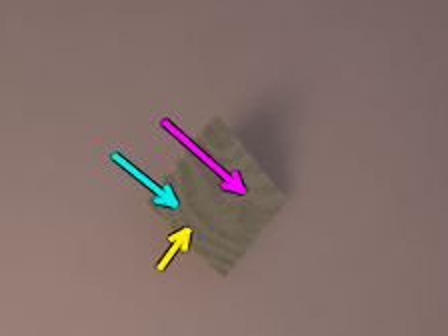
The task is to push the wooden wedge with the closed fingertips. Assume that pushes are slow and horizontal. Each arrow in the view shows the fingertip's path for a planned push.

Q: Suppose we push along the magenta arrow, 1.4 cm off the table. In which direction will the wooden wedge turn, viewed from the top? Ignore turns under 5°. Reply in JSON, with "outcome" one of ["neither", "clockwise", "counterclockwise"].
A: {"outcome": "clockwise"}
